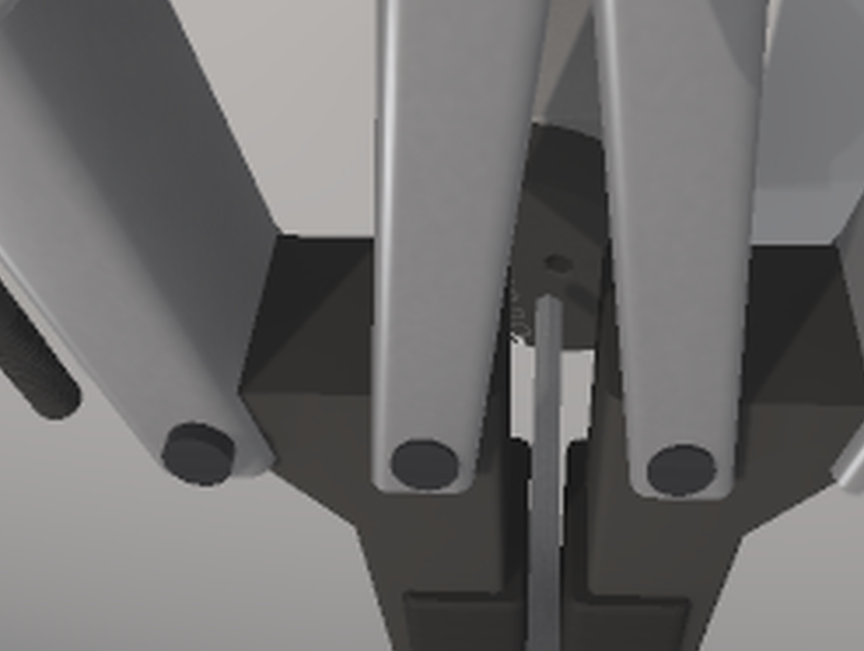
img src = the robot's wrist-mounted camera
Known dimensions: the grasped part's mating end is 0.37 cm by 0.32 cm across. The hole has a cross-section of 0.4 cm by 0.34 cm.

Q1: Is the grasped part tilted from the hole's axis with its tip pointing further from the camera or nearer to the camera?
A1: Further
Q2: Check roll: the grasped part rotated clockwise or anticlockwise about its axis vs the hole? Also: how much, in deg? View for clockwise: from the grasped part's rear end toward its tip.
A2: Unclear from this view: probably between 40 deg clockwise and 5 deg anticlockwise. A closer look or another angle would help.
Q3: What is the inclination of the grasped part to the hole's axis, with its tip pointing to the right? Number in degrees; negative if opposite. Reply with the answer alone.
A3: -9
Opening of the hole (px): (559, 266)
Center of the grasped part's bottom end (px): (548, 304)
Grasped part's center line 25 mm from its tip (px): (546, 448)
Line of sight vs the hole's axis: 53 deg
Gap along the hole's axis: 6.2 mm
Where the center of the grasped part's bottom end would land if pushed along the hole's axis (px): (559, 266)
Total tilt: 19 deg
